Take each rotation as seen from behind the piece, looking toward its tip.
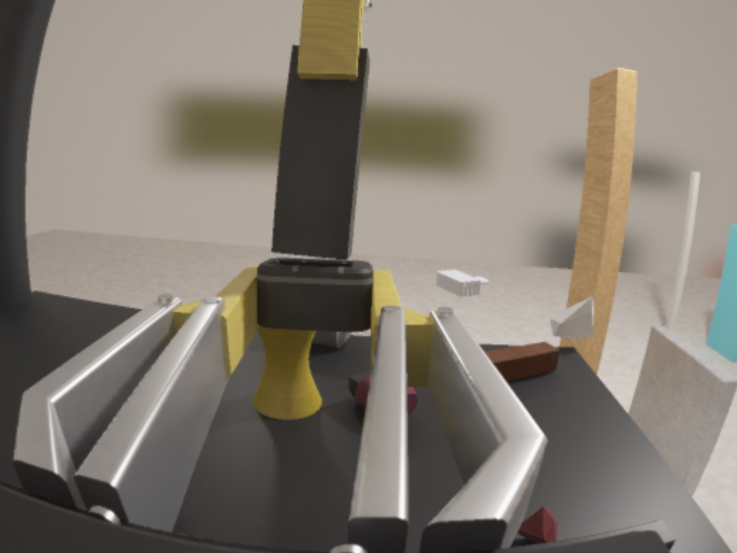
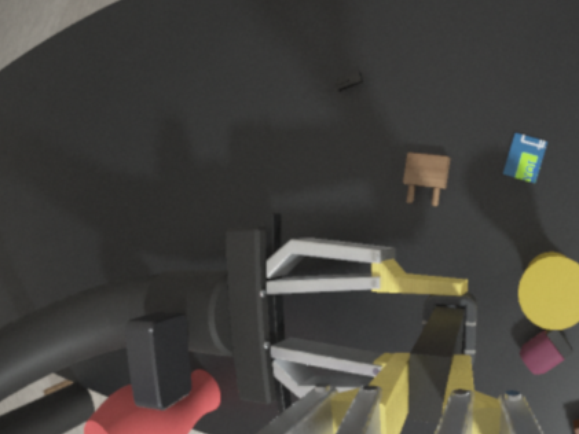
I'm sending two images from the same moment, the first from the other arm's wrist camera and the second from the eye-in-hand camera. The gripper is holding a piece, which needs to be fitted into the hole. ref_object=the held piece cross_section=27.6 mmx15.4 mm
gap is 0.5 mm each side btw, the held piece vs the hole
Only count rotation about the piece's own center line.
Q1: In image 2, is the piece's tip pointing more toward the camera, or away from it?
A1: Away

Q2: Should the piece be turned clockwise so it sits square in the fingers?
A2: No

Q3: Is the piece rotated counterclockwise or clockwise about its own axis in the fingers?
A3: Clockwise
